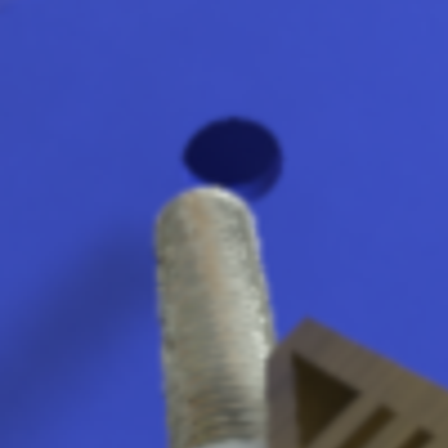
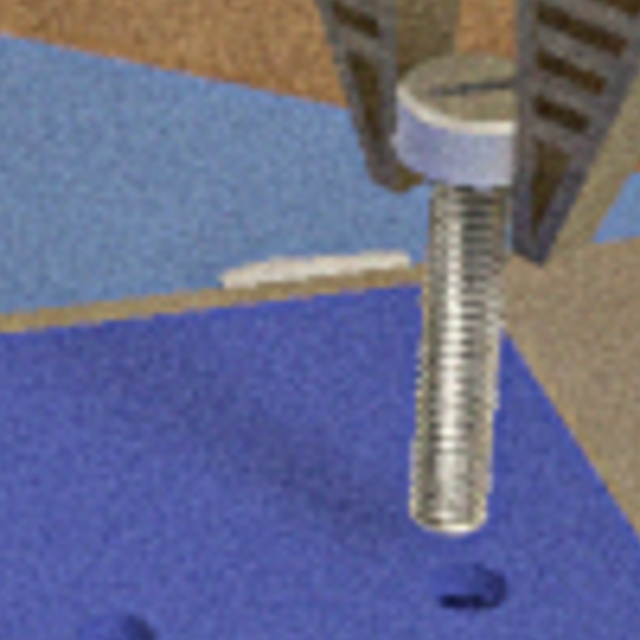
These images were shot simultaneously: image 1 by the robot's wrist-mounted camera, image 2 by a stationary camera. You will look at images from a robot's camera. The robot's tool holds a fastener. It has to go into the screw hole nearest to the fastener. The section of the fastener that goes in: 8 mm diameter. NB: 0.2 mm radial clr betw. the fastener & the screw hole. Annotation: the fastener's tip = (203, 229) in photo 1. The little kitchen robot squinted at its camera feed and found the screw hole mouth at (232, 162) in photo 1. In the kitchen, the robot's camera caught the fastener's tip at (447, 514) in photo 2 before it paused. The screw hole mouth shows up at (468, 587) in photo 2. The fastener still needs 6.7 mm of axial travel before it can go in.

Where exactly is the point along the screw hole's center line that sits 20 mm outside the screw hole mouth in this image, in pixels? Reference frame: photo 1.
(252, 275)
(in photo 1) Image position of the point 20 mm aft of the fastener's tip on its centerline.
(220, 356)
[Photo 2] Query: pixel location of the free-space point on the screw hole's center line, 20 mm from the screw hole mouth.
(481, 421)
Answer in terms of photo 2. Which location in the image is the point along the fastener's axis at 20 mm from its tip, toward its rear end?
(460, 345)
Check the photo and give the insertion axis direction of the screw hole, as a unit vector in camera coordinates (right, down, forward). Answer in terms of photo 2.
[-0.02, 0.88, 0.47]
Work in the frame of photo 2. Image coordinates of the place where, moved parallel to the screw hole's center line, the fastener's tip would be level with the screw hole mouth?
(443, 568)
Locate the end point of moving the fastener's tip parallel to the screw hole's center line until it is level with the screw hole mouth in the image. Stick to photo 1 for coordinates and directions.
(199, 194)
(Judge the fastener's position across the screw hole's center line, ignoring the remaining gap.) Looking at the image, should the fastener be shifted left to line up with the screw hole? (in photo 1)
No
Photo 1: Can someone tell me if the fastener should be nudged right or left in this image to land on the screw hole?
It should be nudged right.
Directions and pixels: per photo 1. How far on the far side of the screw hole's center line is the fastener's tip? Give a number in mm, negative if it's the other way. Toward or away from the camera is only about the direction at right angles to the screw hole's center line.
2
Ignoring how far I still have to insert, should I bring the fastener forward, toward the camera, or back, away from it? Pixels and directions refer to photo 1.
I should bring it forward.
